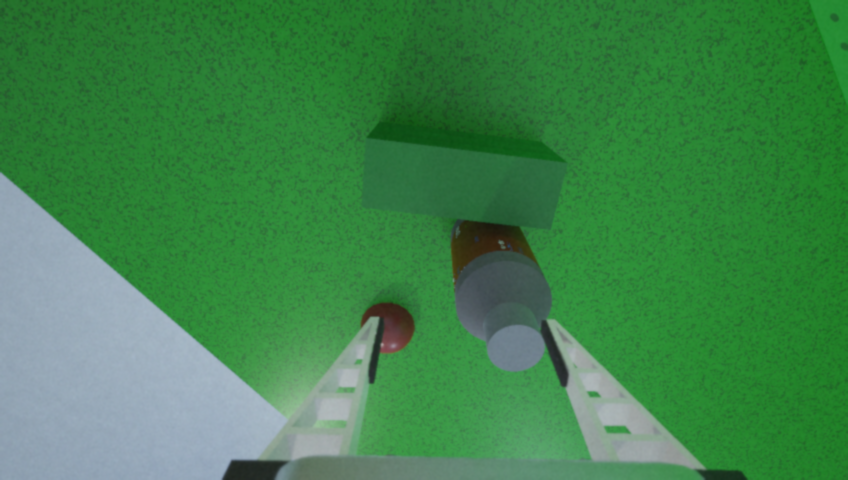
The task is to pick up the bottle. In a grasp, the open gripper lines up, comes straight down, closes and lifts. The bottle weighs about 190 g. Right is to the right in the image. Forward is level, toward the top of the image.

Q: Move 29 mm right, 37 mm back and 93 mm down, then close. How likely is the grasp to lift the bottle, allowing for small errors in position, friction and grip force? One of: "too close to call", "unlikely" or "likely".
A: too close to call

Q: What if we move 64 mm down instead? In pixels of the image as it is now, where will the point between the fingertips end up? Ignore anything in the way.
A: (454, 244)

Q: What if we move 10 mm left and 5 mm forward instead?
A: (431, 311)

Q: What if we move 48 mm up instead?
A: (474, 445)

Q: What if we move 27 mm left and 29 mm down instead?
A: (389, 280)

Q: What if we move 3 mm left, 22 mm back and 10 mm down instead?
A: (450, 357)

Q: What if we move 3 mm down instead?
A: (461, 318)

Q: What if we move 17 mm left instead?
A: (412, 323)

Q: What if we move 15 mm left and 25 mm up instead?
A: (412, 374)
